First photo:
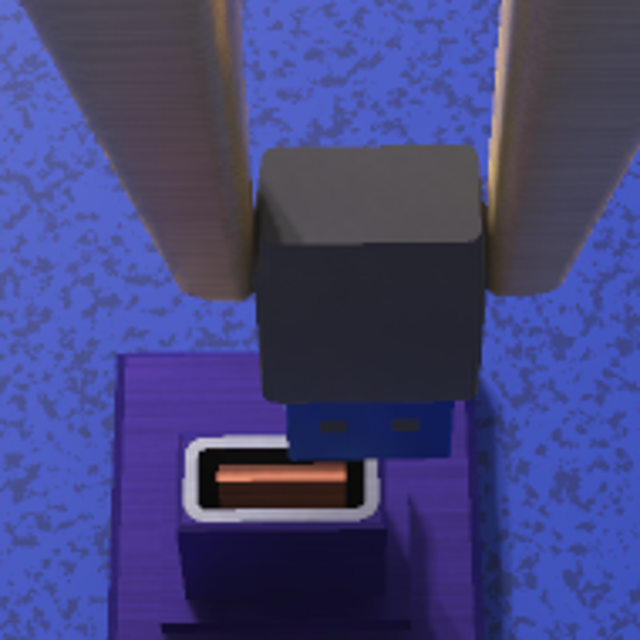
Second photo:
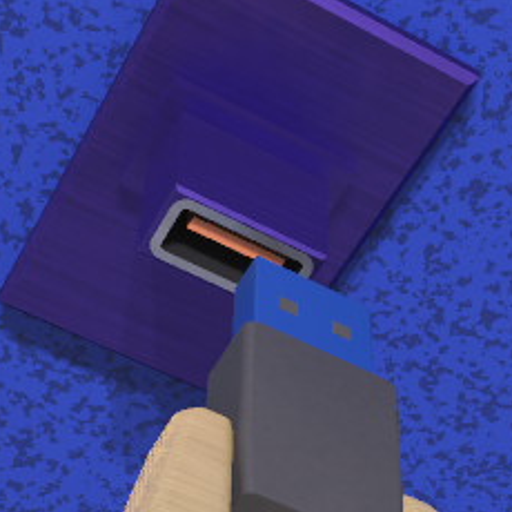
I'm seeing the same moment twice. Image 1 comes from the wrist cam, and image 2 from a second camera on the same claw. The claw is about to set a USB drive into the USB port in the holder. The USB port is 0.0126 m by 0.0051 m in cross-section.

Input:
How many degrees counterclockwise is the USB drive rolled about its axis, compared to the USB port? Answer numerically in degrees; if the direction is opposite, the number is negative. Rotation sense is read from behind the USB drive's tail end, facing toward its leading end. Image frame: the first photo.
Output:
0
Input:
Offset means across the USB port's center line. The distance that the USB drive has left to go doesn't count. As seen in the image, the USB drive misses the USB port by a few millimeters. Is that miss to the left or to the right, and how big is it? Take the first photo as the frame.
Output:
To the right, 6.6 mm
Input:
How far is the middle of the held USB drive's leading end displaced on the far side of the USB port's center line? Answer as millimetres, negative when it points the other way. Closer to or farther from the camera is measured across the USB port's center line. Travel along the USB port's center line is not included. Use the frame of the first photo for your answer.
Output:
1.5
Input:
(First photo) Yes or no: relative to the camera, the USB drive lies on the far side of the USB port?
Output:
Yes
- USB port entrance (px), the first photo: [281, 478]
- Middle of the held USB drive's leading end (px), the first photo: [368, 434]
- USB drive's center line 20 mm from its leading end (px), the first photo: [369, 298]
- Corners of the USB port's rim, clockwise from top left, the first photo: [197, 449], [364, 447], [365, 508], [196, 510]
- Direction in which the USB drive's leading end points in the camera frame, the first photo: [0.01, 0.48, 0.88]
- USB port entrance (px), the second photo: [231, 256]
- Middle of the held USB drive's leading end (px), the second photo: [302, 298]
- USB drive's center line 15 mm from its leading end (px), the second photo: [302, 402]
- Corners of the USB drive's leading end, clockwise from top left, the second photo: [256, 253], [371, 307], [346, 341], [233, 289]
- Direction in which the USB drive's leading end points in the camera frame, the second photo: [0.00, -0.70, 0.71]
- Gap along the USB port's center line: 4.0 mm
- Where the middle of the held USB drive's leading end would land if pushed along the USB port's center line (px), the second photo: [302, 272]
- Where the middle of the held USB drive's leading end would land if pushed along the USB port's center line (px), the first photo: [368, 458]
